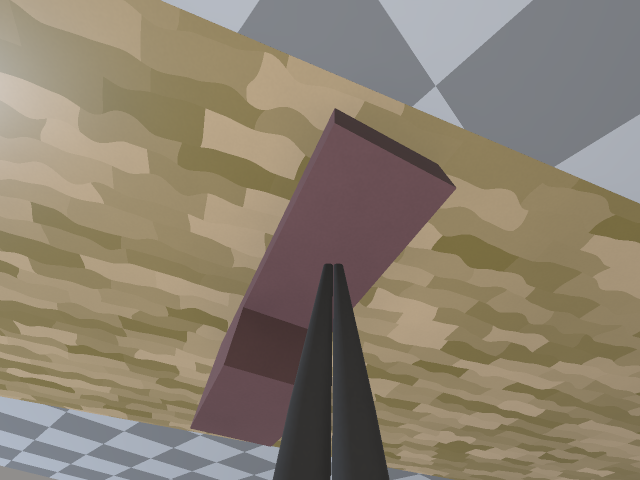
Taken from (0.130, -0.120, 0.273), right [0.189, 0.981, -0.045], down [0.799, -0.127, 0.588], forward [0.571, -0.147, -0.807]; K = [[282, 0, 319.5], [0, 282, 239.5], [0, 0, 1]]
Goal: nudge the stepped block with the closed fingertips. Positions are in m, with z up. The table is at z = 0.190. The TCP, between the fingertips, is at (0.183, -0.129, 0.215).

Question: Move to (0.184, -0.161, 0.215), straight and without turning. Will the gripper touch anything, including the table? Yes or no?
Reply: No

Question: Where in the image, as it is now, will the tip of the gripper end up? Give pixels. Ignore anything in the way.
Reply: (228, 289)

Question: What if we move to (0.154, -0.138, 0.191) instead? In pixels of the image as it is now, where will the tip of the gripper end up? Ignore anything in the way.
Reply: (288, 147)

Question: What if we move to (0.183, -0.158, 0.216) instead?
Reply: (237, 287)
